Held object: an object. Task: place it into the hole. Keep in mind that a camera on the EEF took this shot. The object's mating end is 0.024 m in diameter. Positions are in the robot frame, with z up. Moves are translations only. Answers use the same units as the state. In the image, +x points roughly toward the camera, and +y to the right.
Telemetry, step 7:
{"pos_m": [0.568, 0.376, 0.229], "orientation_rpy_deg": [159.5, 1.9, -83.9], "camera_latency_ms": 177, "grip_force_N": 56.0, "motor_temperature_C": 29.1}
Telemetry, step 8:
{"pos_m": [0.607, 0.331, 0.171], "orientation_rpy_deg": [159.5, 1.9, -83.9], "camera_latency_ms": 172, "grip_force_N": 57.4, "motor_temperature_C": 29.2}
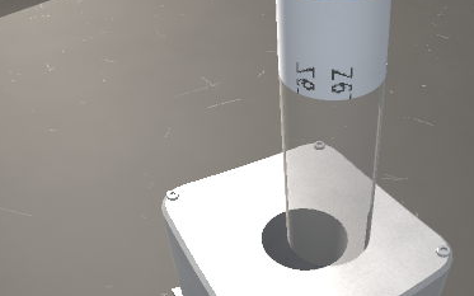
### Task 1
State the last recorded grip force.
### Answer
57.4 N
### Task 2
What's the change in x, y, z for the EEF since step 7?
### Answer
[0.039, -0.045, -0.058]
